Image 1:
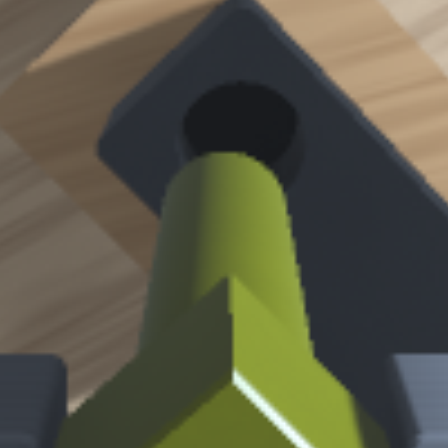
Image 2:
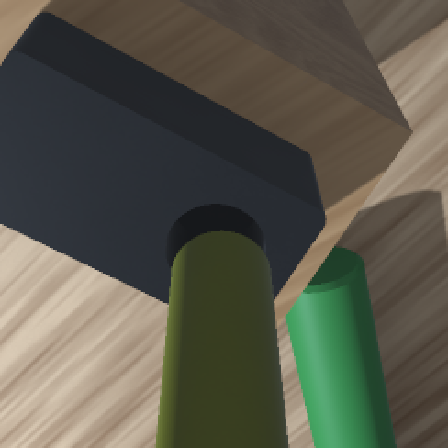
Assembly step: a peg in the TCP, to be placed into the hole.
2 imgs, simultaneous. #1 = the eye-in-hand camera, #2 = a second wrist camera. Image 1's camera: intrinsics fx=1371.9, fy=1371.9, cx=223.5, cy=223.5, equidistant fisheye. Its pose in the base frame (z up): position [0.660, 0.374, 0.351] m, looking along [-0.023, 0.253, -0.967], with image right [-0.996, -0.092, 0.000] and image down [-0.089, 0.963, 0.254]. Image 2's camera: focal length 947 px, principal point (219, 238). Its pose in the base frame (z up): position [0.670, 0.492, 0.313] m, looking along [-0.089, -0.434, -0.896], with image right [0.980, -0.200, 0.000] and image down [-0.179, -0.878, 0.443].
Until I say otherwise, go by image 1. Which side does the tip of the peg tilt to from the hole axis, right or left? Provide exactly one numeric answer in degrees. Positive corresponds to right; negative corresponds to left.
0
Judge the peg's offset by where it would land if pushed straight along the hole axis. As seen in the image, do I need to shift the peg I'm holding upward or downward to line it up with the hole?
upward
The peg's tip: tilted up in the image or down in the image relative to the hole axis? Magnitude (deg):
0°
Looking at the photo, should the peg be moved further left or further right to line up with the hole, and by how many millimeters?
Further right, 2.5 mm
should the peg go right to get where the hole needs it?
yes
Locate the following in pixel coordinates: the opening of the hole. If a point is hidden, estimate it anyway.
(241, 145)
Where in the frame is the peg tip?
(224, 210)
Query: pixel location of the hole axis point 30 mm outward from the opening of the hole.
(244, 192)
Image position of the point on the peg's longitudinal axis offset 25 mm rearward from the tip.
(224, 262)
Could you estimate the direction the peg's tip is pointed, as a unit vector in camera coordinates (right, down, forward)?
[0.00, -0.25, 0.97]
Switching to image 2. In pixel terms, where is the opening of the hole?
(215, 249)
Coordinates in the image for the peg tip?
(221, 271)
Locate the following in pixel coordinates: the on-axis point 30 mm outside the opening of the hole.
(215, 336)
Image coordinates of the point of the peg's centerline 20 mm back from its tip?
(221, 336)
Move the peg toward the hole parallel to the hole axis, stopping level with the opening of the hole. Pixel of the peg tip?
(220, 223)
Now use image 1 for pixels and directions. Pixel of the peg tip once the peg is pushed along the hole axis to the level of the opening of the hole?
(224, 178)
